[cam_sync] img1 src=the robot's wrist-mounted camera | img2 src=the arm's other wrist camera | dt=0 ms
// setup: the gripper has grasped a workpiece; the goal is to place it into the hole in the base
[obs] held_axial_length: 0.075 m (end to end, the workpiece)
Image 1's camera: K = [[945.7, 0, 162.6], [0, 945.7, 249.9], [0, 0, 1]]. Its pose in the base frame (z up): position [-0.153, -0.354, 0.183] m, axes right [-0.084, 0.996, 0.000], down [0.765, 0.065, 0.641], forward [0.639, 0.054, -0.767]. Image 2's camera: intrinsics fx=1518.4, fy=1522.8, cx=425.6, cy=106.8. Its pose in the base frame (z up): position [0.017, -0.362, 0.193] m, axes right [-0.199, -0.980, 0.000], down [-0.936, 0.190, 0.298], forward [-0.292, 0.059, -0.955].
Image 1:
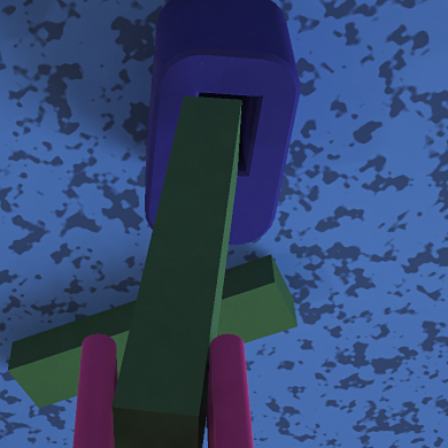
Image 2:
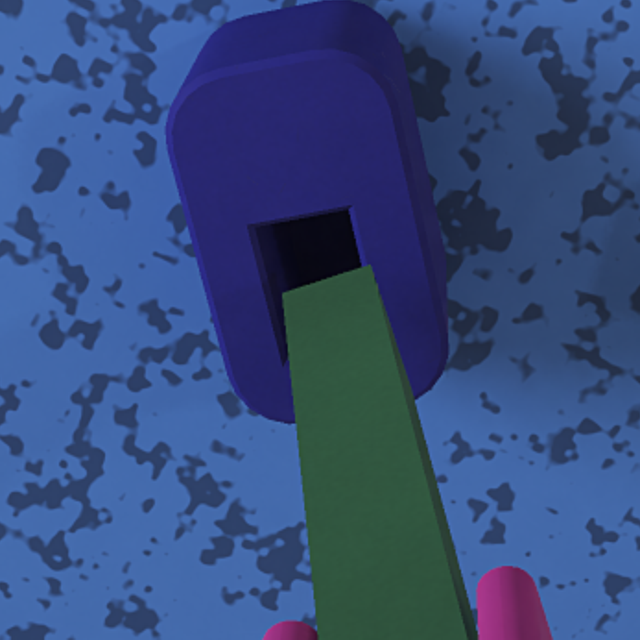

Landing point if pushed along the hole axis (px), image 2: (351, 314)
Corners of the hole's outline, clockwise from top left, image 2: (253, 229), (348, 211), (379, 344), (287, 361)
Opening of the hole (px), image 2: (317, 287)
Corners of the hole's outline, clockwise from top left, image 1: (199, 94), (258, 98), (246, 173), (189, 169)
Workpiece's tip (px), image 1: (211, 137)
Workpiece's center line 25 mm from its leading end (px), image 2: (368, 447)
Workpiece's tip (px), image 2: (347, 342)
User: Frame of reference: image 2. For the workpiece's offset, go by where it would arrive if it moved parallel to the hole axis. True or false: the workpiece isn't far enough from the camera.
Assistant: False
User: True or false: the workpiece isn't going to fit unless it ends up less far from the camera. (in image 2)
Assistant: True
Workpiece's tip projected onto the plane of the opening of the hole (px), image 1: (209, 115)
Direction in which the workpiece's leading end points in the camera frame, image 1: [0.13, -0.62, 0.77]
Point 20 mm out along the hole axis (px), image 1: (228, 195)
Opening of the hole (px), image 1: (223, 135)
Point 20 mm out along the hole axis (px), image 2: (304, 364)
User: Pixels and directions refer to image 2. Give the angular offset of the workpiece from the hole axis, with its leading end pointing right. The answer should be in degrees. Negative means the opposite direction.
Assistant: -7
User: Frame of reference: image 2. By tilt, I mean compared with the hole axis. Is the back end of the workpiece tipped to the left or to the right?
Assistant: right
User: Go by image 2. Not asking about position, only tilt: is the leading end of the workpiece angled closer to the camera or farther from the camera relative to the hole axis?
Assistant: Farther
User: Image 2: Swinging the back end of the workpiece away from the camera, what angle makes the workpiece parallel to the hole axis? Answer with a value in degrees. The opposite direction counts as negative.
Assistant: 2
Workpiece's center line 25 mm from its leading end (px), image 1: (197, 216)
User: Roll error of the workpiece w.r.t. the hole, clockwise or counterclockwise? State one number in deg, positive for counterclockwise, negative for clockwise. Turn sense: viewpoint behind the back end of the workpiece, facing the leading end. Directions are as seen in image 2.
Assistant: 5
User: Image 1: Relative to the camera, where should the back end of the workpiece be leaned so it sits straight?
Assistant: Away from the camera
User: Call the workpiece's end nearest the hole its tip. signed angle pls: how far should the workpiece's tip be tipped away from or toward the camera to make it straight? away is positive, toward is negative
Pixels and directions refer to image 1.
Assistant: -2°
